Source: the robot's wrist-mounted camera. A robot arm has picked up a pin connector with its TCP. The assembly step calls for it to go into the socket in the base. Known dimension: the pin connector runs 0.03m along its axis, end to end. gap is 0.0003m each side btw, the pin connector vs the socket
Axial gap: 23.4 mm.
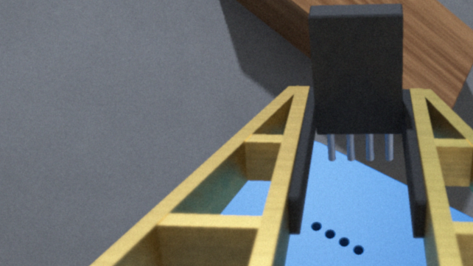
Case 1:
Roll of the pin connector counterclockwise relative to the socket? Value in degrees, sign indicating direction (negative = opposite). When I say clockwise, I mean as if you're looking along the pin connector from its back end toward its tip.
31.2
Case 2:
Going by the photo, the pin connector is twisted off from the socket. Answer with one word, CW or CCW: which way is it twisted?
CCW
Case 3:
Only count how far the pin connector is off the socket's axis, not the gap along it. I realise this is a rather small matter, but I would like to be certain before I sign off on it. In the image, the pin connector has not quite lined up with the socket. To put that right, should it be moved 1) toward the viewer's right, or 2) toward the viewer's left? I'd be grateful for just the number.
2
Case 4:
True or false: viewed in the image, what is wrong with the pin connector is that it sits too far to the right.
True
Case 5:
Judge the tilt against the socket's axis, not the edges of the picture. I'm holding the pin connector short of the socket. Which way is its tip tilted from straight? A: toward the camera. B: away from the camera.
A
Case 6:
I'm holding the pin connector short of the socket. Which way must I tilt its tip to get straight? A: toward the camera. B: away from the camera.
B
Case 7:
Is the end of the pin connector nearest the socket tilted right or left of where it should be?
right
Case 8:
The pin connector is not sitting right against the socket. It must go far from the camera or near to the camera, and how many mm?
Near to the camera, by 1.6 mm.
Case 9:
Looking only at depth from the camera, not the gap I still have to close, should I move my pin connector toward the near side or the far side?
Toward the near side.
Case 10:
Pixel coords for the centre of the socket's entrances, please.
(337, 238)
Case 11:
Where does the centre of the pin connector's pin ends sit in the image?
(360, 158)
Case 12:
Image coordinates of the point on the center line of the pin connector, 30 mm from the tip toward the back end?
(355, 9)
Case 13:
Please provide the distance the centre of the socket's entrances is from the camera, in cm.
13.6 cm
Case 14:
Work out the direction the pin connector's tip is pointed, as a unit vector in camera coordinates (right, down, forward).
[0.04, 0.85, 0.52]
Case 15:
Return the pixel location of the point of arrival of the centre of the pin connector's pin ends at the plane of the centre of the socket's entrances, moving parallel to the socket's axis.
(358, 231)
